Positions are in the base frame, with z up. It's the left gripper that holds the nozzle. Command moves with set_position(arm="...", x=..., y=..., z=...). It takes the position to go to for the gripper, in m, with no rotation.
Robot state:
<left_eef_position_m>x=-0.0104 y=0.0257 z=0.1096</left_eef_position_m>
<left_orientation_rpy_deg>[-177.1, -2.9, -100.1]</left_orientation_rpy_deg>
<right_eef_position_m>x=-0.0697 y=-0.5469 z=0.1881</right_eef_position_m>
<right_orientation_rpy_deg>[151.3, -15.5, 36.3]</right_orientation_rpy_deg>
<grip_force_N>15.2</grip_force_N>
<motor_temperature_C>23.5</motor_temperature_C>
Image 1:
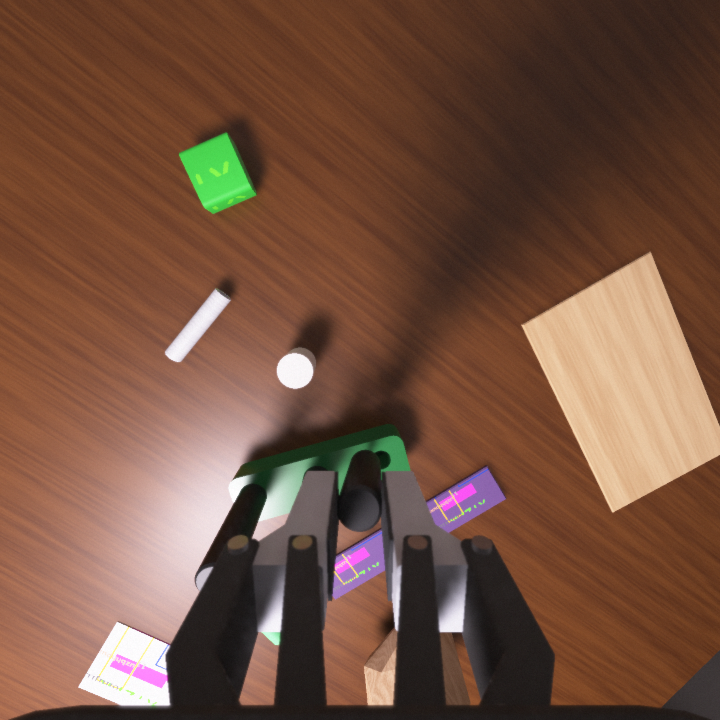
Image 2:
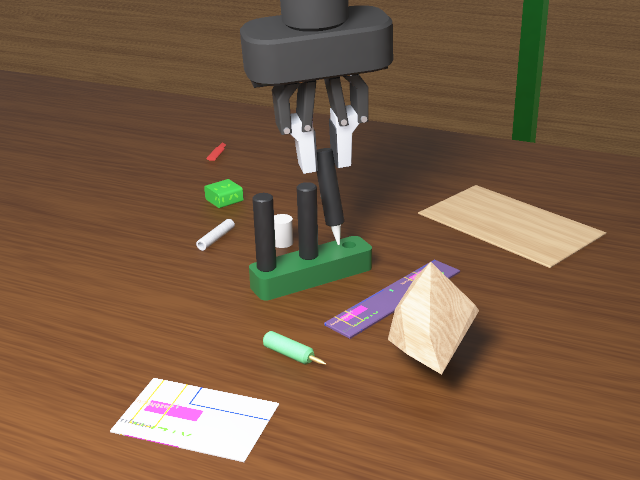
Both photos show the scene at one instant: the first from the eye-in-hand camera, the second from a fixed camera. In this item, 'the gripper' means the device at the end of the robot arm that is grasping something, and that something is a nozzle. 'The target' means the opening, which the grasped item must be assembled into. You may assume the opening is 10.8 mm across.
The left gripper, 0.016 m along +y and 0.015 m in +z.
set_position(arm="left", x=-0.0104, y=0.0417, z=0.1246)
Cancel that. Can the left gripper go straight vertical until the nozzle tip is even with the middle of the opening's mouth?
set_position(arm="left", x=-0.0104, y=0.0257, z=0.1092)
